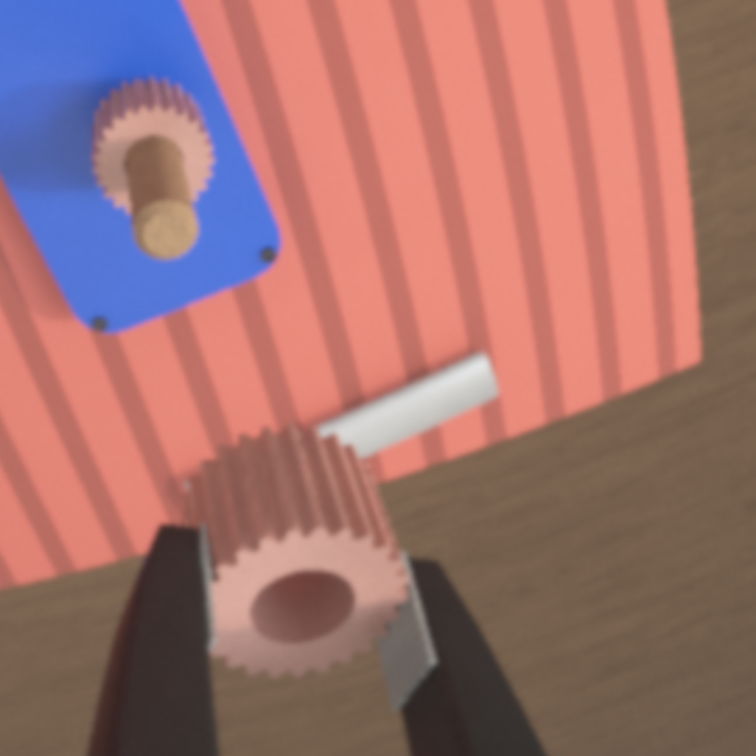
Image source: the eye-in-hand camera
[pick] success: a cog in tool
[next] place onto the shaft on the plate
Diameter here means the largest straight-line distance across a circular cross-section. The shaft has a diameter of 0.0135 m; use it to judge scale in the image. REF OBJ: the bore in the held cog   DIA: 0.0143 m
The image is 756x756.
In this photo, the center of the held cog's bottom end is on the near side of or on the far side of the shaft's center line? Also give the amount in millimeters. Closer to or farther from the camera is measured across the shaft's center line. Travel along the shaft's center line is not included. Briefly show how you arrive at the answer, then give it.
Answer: Leading end at (277, 501), shaft at (166, 234)
Gap along the axis ≈ 73.1 mm
Pushed straight on, it lands at (220, 275)
Its miss has a component of 52.1 px to the far side
Scale that way ≈ 4.31 px/mm
Offset = 52.1 / 4.31 = 12.1 mm
Answer: far side, 12.1 mm
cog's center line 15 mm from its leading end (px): (293, 568)
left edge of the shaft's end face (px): (143, 239)
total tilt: 0°
